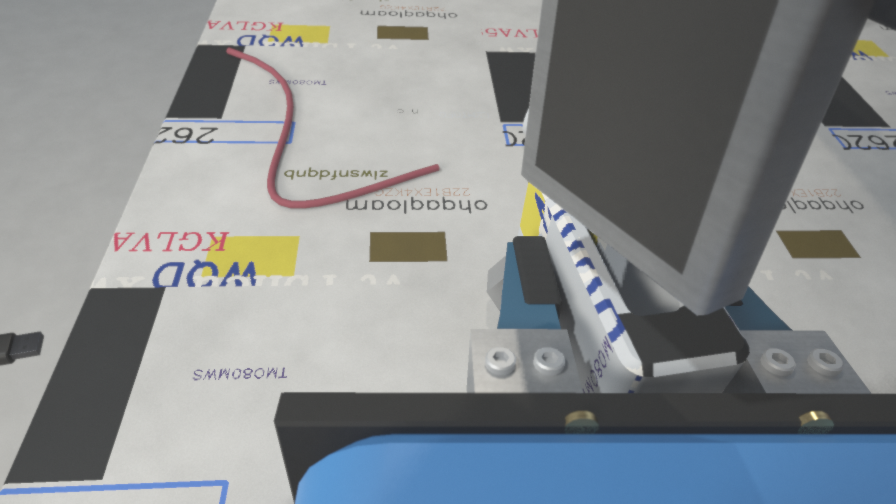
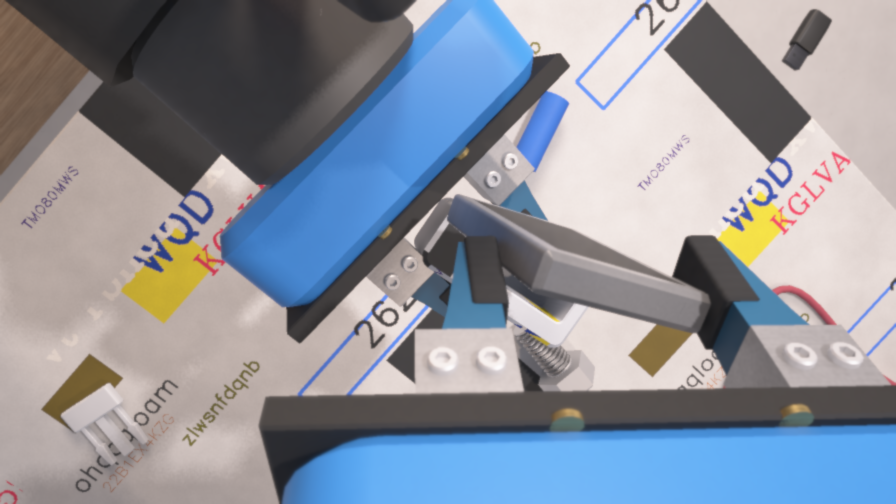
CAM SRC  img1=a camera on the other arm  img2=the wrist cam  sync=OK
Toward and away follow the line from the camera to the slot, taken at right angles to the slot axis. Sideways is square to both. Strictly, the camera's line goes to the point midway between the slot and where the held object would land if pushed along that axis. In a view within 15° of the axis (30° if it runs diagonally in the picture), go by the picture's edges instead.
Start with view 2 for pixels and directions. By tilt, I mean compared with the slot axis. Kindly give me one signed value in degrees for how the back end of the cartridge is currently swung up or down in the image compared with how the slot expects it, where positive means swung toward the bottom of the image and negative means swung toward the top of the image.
+6°
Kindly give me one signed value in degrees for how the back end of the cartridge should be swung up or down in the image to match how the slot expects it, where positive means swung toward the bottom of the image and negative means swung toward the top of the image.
-6°
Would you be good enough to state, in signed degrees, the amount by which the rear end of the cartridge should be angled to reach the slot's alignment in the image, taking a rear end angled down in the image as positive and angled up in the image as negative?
-6°
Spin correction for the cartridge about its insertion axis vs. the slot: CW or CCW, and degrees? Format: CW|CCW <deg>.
CW 17
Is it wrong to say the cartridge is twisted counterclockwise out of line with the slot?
No
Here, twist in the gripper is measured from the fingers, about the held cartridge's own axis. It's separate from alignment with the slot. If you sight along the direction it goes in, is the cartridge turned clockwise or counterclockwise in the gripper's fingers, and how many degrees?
Clockwise, 18 degrees
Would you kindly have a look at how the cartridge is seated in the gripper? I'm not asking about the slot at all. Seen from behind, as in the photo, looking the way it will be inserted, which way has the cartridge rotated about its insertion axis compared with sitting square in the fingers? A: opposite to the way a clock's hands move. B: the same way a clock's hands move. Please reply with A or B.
B
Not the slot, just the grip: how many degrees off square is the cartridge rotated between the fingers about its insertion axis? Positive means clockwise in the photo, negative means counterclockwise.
18°
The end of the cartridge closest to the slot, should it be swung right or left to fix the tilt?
It should be swung right.
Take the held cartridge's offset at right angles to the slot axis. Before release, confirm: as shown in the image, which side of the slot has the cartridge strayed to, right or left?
Left
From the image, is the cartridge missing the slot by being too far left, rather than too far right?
Yes
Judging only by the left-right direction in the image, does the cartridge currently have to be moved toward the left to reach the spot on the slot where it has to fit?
No
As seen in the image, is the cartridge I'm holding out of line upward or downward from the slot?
upward
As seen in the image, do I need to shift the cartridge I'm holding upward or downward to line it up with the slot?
downward
